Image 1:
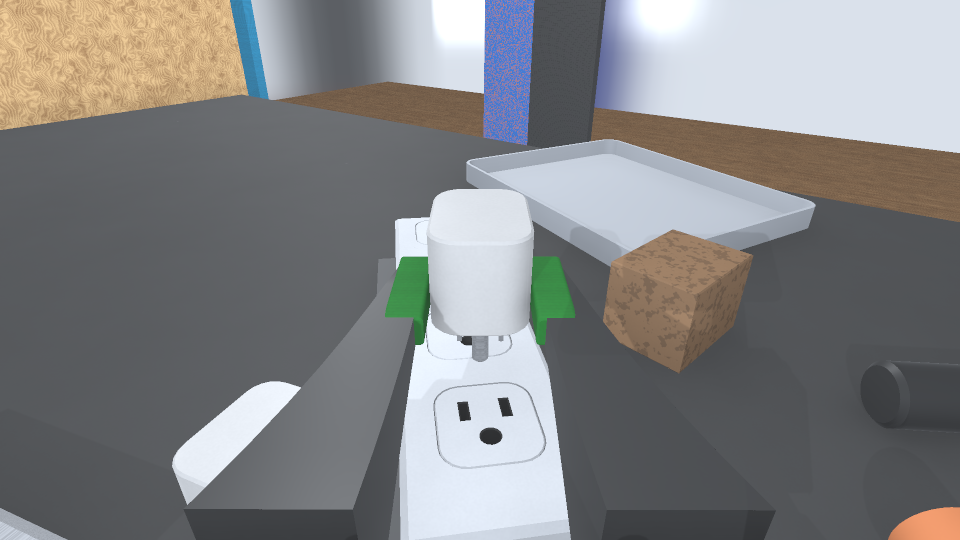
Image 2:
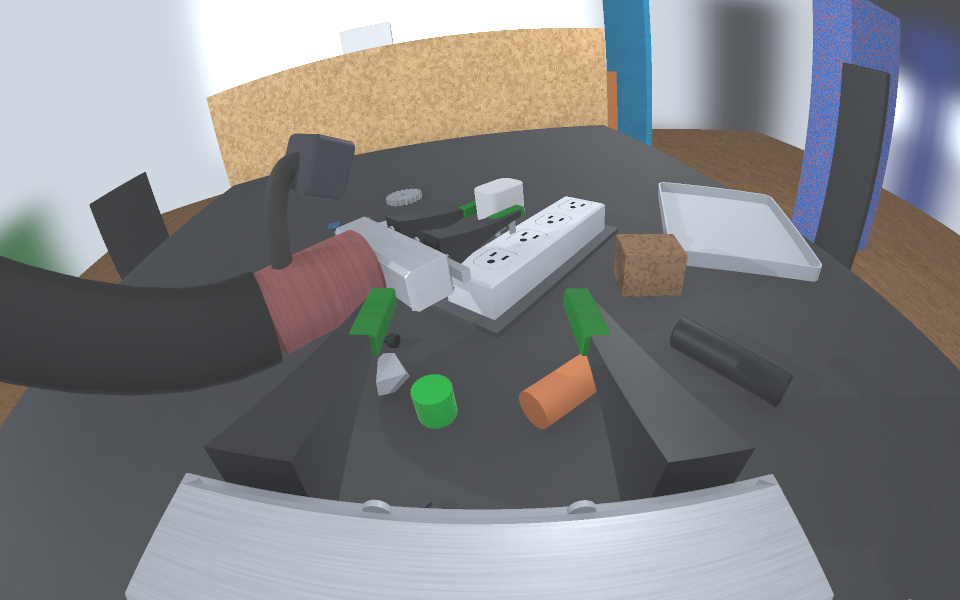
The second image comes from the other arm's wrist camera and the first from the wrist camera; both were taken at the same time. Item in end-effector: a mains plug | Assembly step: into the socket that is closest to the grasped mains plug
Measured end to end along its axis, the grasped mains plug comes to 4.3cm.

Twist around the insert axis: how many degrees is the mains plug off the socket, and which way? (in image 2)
9°, clockwise

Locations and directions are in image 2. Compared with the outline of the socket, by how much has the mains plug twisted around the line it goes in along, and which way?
Clockwise, 9°.

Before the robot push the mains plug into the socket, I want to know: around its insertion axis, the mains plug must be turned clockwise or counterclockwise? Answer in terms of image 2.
Counterclockwise

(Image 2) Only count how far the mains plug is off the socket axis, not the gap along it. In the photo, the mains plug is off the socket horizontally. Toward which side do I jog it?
The left side

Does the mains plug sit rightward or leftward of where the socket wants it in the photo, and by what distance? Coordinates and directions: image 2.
Rightward, 9 mm

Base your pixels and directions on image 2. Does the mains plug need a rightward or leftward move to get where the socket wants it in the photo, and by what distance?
Leftward, 9 mm

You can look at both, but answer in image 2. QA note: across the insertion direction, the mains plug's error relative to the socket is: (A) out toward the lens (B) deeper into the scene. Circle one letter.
B

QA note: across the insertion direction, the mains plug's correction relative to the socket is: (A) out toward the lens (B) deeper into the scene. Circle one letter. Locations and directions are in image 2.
A

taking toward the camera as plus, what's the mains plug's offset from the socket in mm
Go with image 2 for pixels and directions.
-10 mm
